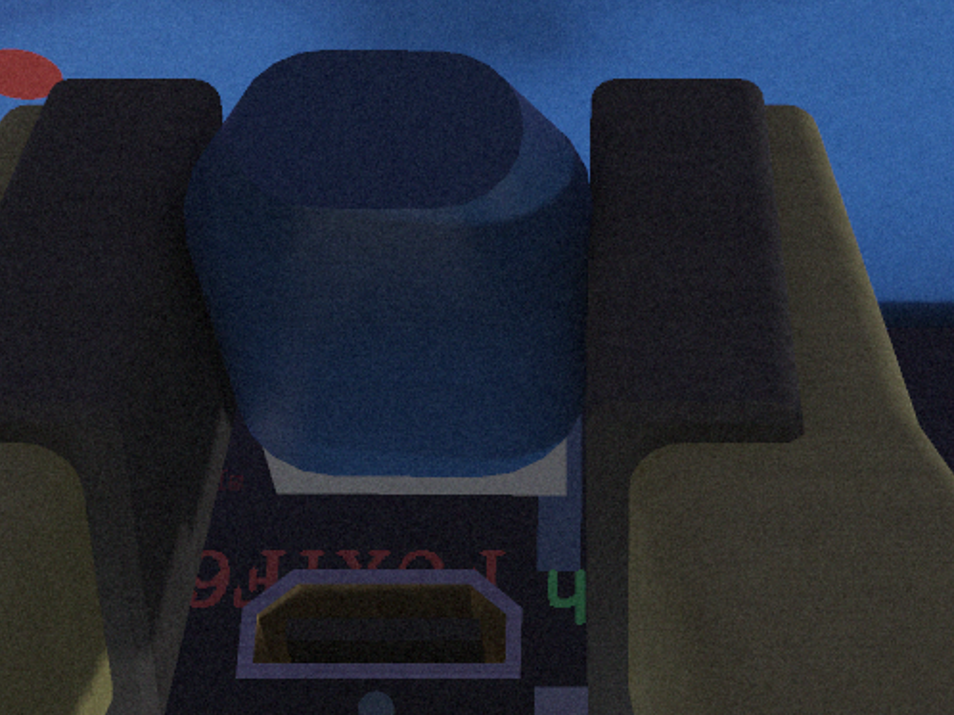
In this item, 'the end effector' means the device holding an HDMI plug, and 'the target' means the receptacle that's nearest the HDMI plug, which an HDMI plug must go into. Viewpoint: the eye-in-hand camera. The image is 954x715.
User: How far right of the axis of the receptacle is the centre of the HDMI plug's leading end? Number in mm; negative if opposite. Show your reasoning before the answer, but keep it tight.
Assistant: Leading end at x=423, y=453, receptacle at x=381, y=623
Gap along the axis ≈ 22.9 mm
Pushed straight in, it lands at x=450, y=633
Its miss has a component of 66.6 px right
Scale that way ≈ 17.51 px/mm
Offset = 66.6 / 17.51 = 3.8 mm
Answer: 3.8
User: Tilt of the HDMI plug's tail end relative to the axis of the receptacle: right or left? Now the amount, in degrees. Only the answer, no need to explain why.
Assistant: 0 deg
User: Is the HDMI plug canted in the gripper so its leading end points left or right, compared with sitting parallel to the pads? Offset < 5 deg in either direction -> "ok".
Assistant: ok
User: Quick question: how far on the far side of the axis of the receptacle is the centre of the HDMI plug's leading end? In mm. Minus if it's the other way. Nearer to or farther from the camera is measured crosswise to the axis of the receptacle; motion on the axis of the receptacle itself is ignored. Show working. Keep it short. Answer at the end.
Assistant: Leading end at x=423, y=453, receptacle at x=381, y=623
Gap along the axis ≈ 22.9 mm
Pushed straight in, it lands at x=450, y=633
Its miss has a component of 23.2 px closer to the camera
Scale that way ≈ 16.24 px/mm
Offset = 23.2 / 16.24 = 1.4 mm
Answer: -1.4
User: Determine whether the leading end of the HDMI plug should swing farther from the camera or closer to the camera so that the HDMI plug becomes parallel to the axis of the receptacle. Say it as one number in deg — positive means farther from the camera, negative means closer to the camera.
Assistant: -4
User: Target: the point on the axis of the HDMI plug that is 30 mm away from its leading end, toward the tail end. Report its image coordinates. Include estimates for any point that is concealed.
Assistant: x=380, y=146
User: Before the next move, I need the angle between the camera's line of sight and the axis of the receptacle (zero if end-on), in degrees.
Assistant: 23 deg
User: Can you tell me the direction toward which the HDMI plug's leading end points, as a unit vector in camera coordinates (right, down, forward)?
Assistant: [-0.02, 0.48, 0.88]
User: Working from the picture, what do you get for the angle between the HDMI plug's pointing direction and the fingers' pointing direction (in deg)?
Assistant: 59 deg
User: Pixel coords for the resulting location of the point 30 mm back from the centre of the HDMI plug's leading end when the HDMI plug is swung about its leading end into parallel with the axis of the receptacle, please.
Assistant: x=369, y=96
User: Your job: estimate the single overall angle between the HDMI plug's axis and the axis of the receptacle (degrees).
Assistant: 4 deg
